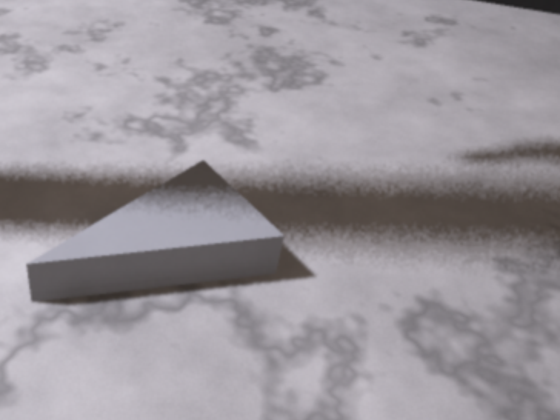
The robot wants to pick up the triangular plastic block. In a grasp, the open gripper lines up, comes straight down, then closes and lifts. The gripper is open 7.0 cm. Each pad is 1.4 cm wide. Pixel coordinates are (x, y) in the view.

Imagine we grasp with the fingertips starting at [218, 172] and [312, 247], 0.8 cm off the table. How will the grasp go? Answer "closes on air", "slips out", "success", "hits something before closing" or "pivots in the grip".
closes on air
